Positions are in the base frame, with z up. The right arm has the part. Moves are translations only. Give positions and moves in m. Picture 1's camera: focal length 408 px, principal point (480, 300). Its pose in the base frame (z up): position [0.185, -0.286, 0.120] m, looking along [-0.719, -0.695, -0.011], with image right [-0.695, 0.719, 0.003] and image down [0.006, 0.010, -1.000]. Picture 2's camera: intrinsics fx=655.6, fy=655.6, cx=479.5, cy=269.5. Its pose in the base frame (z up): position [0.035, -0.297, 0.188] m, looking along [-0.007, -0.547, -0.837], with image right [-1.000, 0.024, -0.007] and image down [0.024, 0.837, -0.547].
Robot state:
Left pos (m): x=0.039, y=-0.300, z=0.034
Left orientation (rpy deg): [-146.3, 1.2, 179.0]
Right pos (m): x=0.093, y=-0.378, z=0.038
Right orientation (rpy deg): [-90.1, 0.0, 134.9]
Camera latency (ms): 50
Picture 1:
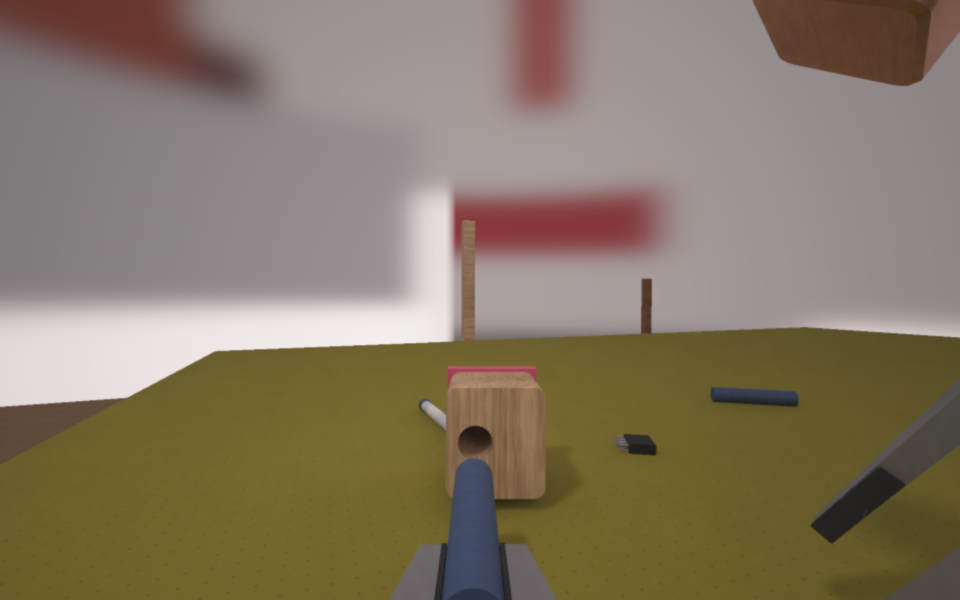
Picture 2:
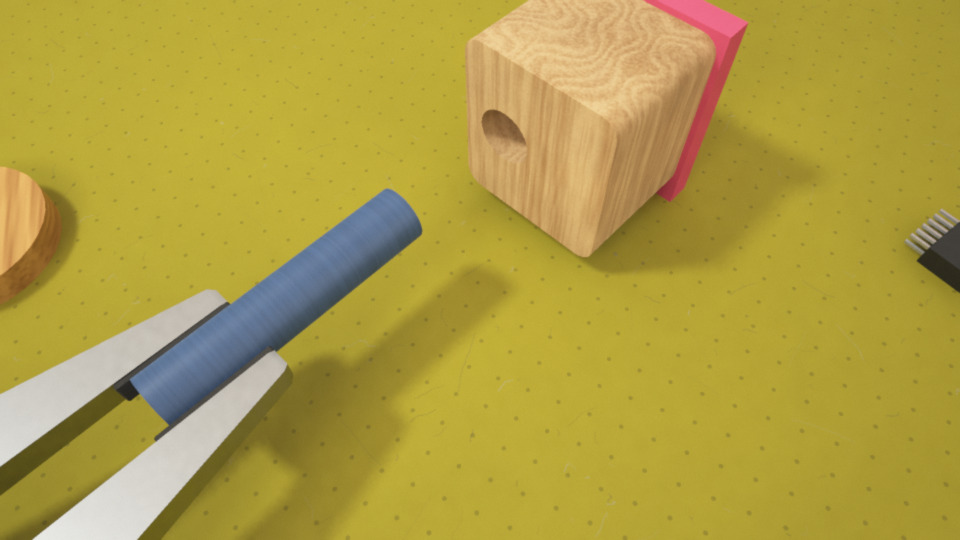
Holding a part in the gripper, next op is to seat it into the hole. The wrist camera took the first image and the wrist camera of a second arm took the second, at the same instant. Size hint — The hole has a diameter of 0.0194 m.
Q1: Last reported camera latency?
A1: 50 ms
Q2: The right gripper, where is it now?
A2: x=0.093, y=-0.378, z=0.038
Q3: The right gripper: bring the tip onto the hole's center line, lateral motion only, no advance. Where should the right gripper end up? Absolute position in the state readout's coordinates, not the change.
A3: x=0.092, y=-0.377, z=0.038
